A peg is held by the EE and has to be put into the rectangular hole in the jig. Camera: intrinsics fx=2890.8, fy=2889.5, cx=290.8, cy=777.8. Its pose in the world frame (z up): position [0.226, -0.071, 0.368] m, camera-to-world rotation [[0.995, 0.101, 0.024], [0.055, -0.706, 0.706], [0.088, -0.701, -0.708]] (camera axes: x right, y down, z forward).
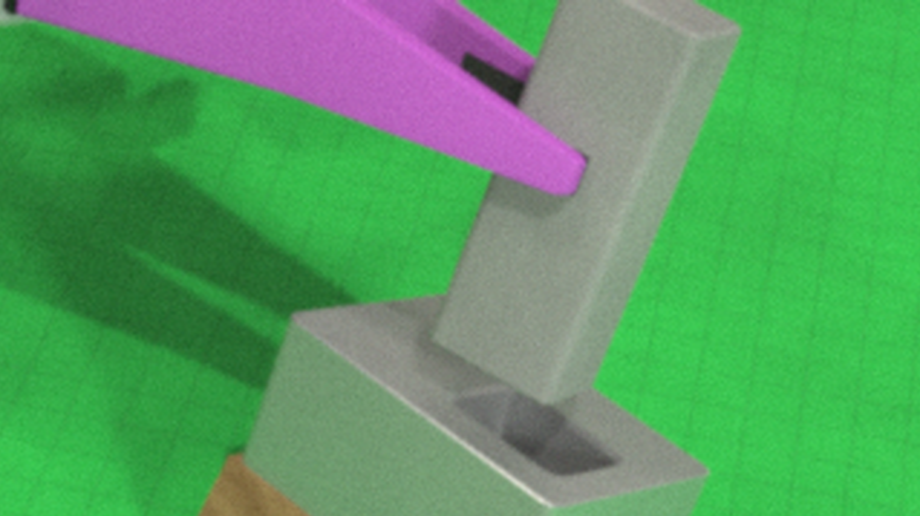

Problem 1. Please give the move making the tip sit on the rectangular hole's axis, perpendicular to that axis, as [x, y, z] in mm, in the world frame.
[7.8, -3.9, -0.8]
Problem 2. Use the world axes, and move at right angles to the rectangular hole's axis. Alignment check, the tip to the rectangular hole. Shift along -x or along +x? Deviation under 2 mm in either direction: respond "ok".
+x
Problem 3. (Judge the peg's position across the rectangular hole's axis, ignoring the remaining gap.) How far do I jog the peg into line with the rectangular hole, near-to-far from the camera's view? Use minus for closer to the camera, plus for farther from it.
-2 mm
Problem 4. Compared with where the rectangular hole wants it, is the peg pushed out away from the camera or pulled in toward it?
Pushed out
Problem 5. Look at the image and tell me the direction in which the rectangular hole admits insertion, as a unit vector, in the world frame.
[-0.21, -0.21, -0.95]
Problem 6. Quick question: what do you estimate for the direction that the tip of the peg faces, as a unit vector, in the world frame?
[-0.22, -0.24, -0.95]
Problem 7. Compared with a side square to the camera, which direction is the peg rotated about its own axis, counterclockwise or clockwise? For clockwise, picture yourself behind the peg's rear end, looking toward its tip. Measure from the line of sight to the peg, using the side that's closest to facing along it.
Clockwise
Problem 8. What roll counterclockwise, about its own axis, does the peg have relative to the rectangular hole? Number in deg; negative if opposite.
11
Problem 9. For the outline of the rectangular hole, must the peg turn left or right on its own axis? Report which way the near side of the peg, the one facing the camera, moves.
Left
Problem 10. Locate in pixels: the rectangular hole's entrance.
[535, 428]
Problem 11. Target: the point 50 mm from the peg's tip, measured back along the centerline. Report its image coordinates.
[613, 108]
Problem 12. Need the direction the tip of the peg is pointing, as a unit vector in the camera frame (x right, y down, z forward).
[-0.32, 0.81, 0.50]
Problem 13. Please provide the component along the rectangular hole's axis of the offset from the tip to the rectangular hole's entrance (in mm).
9 mm
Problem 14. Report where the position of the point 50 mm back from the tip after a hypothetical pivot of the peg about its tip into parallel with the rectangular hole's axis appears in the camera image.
[610, 109]
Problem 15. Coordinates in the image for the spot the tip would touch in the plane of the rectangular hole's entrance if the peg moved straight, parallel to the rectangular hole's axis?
[492, 407]
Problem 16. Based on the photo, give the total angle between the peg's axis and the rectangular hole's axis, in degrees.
2°
